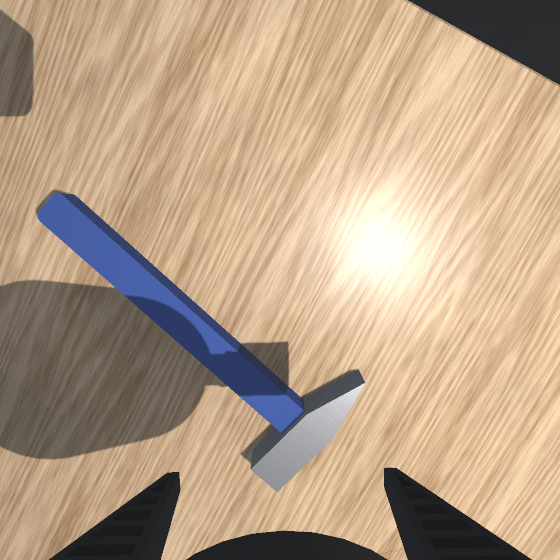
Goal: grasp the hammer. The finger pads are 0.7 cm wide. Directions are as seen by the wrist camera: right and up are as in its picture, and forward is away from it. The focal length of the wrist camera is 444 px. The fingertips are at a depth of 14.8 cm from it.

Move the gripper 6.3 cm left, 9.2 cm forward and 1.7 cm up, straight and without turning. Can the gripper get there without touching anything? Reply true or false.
true

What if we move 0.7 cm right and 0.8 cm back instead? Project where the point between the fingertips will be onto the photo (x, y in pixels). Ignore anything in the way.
(304, 490)

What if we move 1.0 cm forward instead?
(281, 467)

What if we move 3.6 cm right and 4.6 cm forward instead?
(363, 431)

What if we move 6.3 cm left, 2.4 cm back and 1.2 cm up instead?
(56, 475)

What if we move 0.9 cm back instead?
(282, 492)

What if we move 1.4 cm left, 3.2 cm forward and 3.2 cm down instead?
(246, 523)
